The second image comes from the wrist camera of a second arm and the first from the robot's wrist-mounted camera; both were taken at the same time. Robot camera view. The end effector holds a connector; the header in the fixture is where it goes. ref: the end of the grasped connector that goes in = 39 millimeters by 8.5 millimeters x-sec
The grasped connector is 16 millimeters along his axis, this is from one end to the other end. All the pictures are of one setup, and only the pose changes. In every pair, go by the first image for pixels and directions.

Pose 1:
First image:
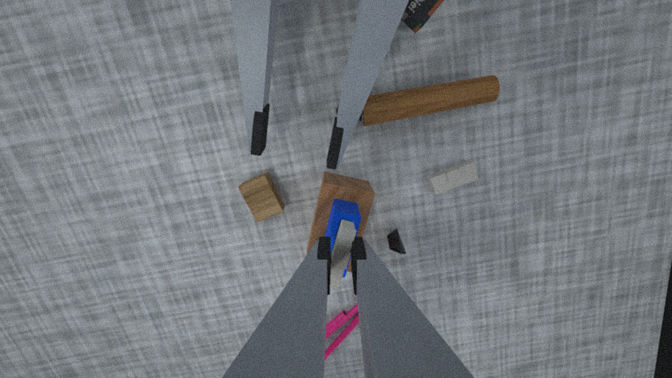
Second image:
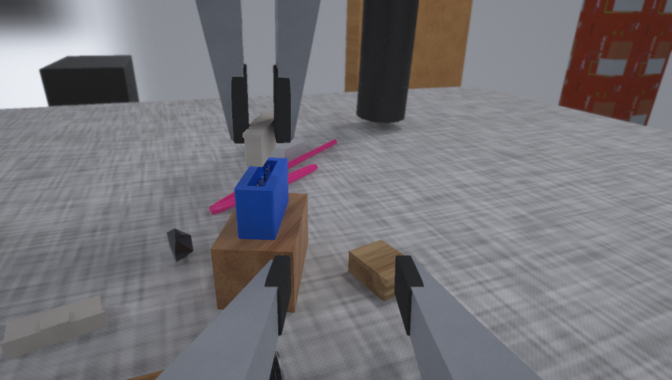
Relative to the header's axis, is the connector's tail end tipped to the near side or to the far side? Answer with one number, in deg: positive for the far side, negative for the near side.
-3
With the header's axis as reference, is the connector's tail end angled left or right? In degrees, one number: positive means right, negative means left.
-1
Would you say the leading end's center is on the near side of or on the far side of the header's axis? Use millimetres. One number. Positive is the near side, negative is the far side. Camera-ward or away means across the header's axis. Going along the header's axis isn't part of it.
5.2
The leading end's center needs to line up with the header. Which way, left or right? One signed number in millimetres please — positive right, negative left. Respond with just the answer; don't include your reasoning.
0.2
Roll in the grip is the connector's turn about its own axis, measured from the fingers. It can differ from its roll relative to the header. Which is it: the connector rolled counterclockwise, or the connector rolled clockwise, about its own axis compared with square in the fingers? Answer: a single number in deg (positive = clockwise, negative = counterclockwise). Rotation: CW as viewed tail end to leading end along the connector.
16

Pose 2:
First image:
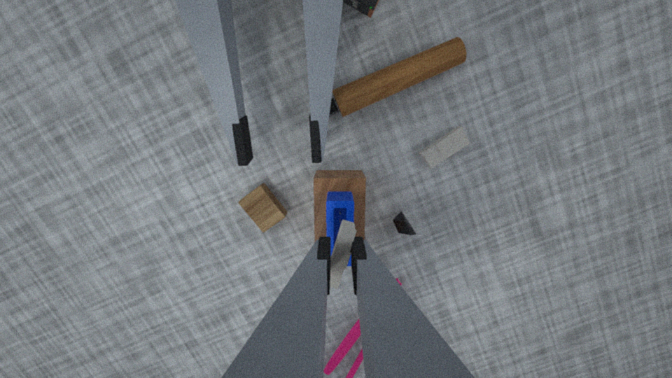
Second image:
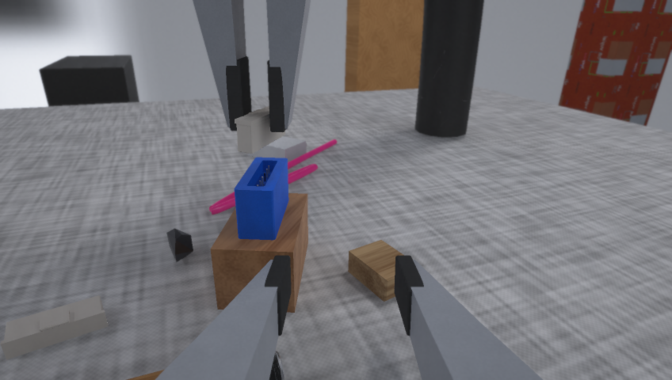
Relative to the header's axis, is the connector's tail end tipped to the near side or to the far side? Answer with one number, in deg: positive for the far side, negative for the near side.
0
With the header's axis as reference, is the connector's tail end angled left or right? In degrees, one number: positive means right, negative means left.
-2
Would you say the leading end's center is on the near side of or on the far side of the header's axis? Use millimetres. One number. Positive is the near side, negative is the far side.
-3.0
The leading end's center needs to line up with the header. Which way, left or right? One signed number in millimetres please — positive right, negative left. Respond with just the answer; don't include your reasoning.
0.2
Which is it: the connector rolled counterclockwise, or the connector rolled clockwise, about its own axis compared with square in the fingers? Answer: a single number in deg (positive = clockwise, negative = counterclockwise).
16

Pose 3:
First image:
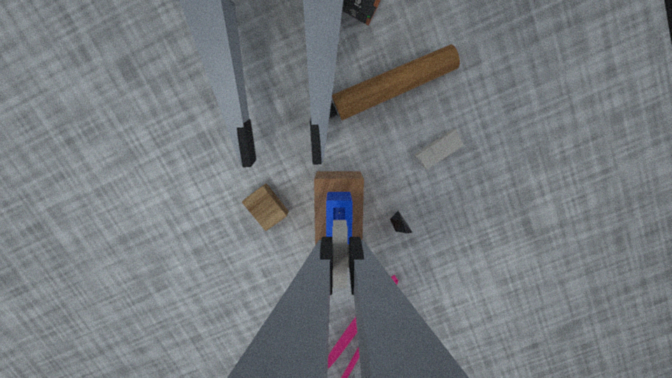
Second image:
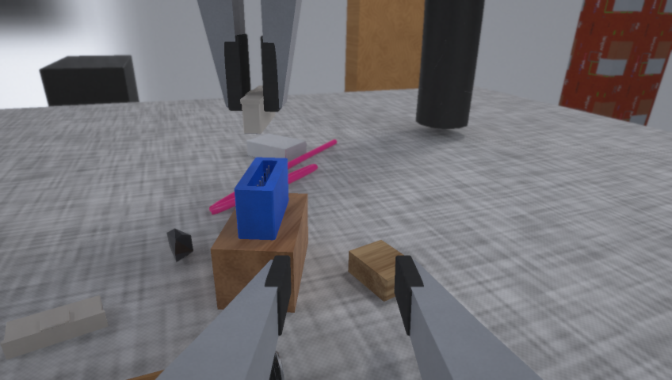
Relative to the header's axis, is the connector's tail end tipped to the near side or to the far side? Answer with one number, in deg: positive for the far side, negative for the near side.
0
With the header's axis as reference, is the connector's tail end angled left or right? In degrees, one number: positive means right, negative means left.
0
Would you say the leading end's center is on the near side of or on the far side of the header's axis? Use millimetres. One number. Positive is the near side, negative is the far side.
0.0
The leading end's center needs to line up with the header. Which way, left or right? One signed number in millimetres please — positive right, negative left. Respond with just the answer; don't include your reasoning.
0.0
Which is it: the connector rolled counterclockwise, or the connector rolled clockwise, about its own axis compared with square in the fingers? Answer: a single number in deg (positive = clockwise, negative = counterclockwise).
0

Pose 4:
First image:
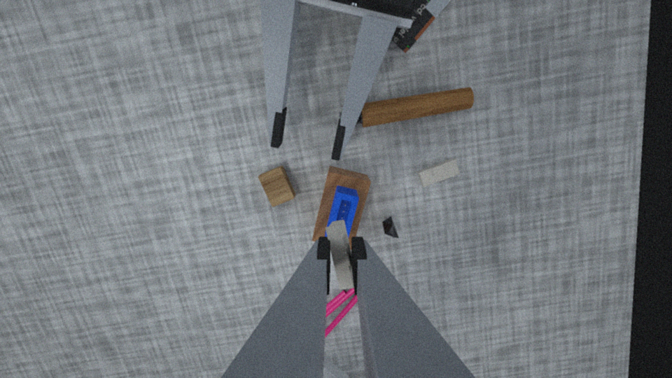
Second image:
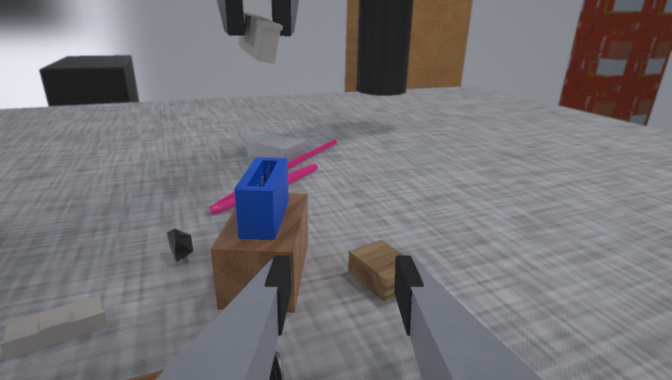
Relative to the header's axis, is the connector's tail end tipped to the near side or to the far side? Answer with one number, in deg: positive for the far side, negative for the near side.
-4
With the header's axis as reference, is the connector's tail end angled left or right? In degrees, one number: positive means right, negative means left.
-11
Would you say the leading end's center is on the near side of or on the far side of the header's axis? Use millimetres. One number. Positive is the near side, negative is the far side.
3.2
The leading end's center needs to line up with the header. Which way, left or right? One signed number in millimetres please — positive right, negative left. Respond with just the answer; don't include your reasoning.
-1.1
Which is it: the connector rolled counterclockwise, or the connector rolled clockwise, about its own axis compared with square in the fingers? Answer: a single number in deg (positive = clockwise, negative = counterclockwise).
-13

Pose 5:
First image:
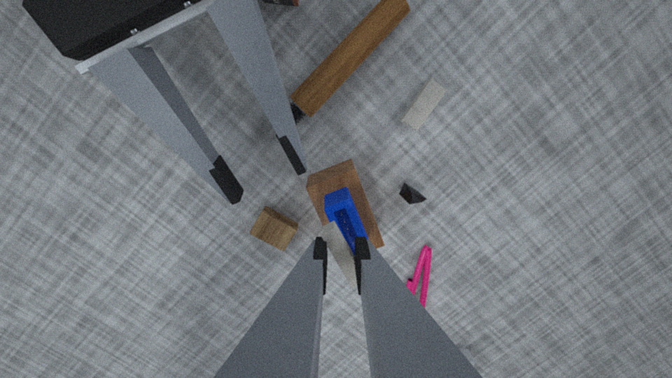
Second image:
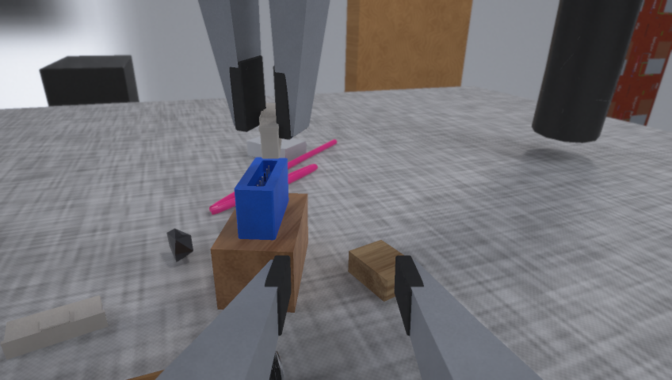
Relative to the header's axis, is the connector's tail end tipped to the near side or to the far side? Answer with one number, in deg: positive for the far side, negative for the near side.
-5
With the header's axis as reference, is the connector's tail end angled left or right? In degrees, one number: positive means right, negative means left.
-1
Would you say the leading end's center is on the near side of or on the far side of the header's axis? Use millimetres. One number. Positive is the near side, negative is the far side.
-1.3
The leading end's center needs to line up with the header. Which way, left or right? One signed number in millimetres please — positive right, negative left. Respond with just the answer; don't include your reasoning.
5.9
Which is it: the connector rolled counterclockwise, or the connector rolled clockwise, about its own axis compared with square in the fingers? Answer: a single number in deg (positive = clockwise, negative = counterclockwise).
-28

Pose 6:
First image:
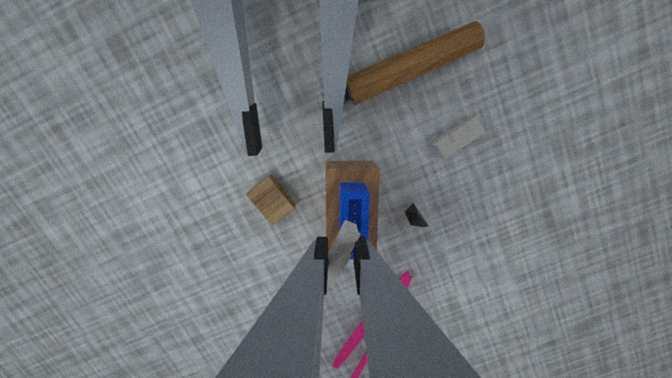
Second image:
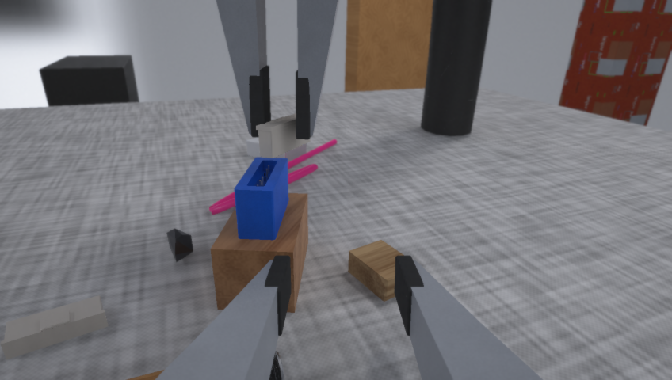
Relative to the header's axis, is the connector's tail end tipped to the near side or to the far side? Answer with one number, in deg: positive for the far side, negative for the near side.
2
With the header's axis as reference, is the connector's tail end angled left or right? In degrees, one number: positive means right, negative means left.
1
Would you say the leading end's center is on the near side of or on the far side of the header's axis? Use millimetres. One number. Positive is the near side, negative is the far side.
-8.7
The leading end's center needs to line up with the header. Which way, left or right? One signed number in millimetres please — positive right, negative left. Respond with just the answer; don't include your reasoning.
12.7
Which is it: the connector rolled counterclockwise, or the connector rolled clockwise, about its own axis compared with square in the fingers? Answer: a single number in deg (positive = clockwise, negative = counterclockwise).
25
